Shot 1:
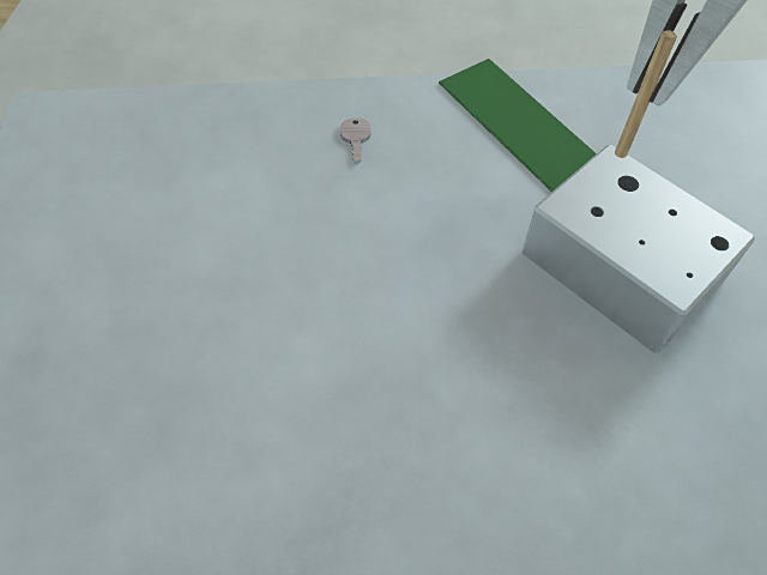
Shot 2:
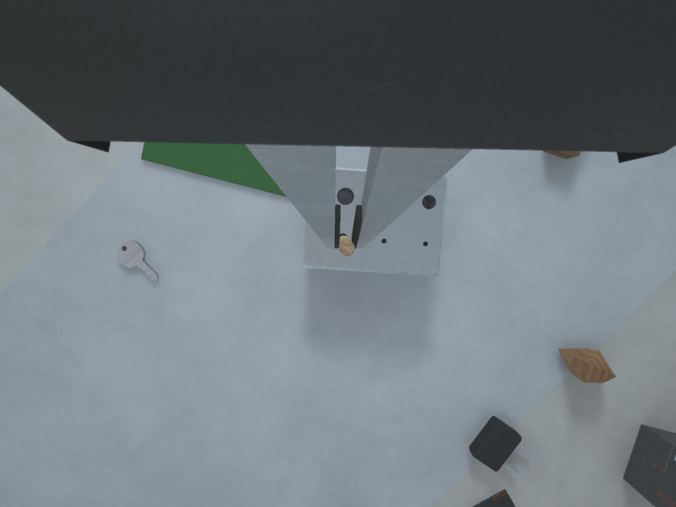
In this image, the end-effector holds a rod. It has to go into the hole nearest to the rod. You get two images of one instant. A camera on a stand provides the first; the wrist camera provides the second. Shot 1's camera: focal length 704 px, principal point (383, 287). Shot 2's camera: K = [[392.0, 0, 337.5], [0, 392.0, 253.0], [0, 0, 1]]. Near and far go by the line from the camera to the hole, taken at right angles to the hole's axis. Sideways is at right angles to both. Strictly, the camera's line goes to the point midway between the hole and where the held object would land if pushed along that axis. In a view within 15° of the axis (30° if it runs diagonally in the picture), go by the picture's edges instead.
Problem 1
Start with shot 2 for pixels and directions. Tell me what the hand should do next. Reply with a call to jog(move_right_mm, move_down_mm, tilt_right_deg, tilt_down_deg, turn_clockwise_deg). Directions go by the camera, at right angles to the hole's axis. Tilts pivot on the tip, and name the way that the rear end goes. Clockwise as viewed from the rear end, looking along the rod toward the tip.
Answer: jog(0.2, 0.2, 0, 0, 0)
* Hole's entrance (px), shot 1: (597, 211)
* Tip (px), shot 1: (620, 154)
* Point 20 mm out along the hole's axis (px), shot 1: (607, 187)
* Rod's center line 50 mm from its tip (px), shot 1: (653, 73)
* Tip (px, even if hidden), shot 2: (343, 240)
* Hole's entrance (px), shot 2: (342, 238)
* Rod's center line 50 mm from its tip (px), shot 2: (346, 245)
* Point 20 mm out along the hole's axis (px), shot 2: (343, 239)
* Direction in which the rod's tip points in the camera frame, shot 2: [-0.01, -0.08, 1.00]
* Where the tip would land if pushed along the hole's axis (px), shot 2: (342, 238)
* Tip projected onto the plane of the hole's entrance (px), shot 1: (597, 211)
